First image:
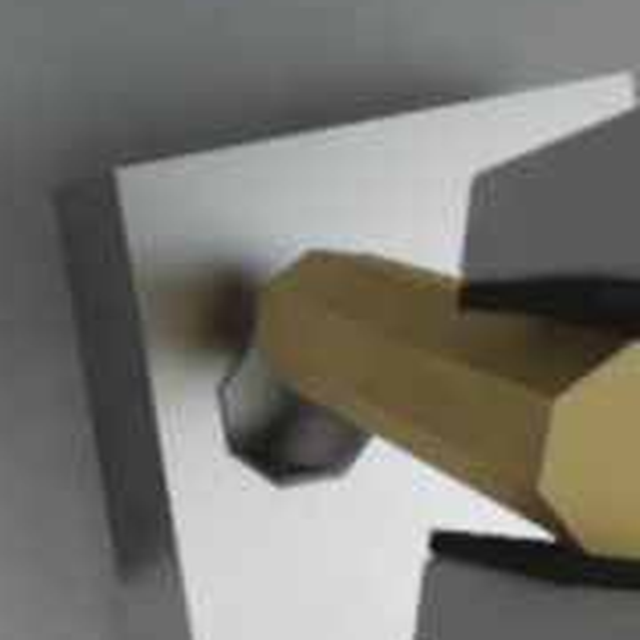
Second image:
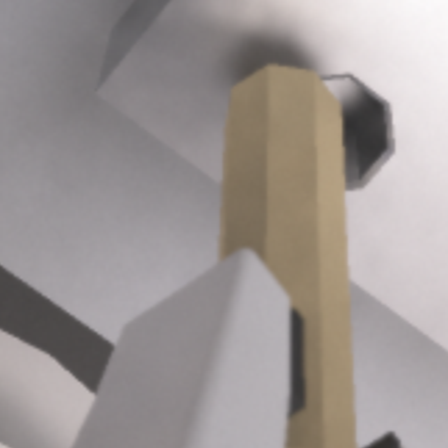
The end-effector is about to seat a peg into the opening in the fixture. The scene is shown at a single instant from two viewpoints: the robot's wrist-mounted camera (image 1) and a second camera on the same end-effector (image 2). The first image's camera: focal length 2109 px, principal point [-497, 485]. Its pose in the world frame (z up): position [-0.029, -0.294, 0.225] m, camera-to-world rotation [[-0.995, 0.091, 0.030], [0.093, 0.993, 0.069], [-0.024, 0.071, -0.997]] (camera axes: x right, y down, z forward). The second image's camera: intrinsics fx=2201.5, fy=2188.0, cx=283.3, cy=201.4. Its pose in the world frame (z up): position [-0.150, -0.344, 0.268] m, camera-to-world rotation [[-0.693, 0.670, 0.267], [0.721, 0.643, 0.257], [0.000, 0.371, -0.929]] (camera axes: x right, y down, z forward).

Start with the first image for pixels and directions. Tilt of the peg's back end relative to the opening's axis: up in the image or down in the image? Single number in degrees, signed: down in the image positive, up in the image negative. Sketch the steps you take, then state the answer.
Tip at [329, 320]
50 mm back along its center line: [545, 408]
If it were straight, that would be at [636, 315]
The difference has a component of 97.3 px down in the image
At about 16.71 px/mm, that's 97.3 / 16.71 = 5.8 mm
Its back end leans asin(5.8 / 50) = 7° that way, so its tip points up in the image
Answer: 7
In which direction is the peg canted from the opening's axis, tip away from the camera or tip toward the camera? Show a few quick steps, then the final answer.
Tip at [329, 320]
50 mm back along its center line: [545, 408]
If it were straight, that would be at [636, 315]
The difference has a component of 78.9 px toward the camera
At about 16.82 px/mm, that's 78.9 / 16.82 = 4.7 mm
Its back end leans asin(4.7 / 50) = 5° that way, so its tip points away from the camera
Answer: away
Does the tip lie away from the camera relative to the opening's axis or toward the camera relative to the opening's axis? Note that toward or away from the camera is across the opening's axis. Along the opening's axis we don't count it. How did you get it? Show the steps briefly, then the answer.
The first image: tip at [329, 320], opening at [299, 406]
The second image: tip at [282, 116], opening at [331, 134]
Let g be the gap along the axis, d the offset away from the first image's camera, and s the offset downward in the first image
s ≈ -7.4 mm
In the first image it looks 1.5 mm out along the axis: 0.33 g + 0.94 d + 0.05 s = 1.5
In the second image it looks -2.3 mm out along the axis: 0.34 g - 0.54 d + 0.77 s = -2.3
Solving: g = 8.4 mm, d = -1.0 mm
Answer: toward
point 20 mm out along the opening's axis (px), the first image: [389, 415]
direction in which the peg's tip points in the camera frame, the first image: [0.12, -0.18, 0.98]
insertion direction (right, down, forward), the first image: [0.02, -0.07, 1.00]
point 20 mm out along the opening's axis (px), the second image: [335, 201]
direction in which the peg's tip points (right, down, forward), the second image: [0.00, -0.51, 0.86]
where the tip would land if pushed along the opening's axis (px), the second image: [282, 90]
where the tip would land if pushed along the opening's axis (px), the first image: [294, 321]
